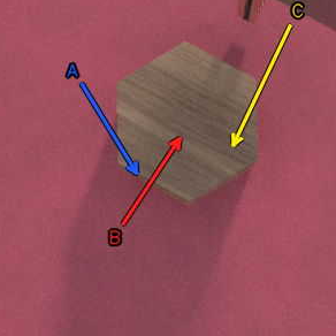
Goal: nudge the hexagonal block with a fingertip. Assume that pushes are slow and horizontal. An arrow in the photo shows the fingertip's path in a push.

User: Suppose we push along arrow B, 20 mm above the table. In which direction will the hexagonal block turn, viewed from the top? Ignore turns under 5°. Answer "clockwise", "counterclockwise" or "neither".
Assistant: neither
